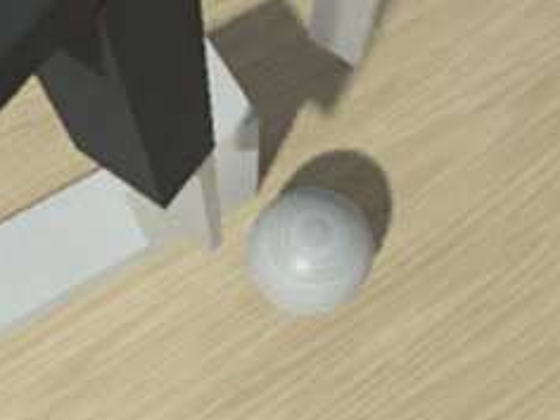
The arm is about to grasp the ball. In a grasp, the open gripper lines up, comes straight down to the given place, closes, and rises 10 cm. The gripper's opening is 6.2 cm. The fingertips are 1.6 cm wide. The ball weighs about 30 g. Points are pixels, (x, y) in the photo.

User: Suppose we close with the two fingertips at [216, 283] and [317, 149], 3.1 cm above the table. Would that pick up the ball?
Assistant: No
